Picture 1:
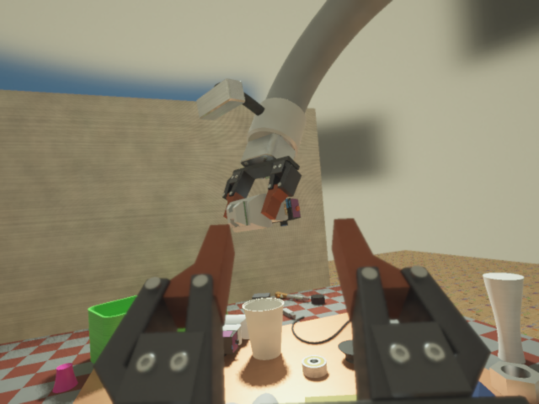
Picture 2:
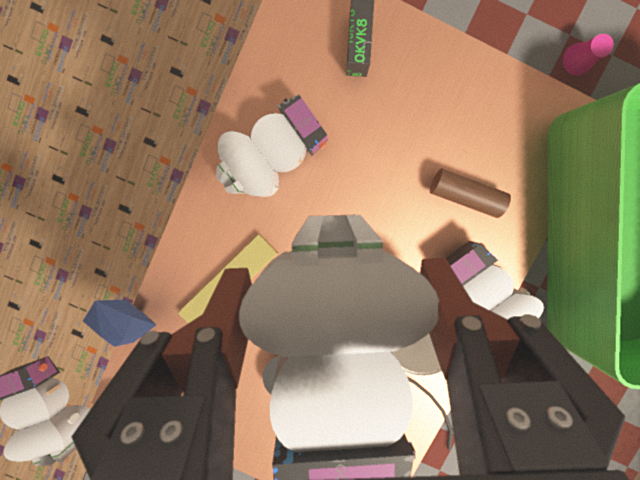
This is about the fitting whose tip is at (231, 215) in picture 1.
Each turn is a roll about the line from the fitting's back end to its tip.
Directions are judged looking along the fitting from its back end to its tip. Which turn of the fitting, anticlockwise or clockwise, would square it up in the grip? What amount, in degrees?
anticlockwise, 4°
